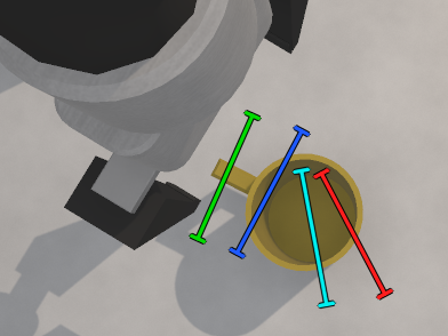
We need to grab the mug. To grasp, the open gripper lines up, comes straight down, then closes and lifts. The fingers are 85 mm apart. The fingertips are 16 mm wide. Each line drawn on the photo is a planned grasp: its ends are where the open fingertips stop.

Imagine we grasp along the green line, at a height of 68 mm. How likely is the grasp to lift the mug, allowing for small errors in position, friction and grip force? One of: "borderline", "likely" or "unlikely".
likely
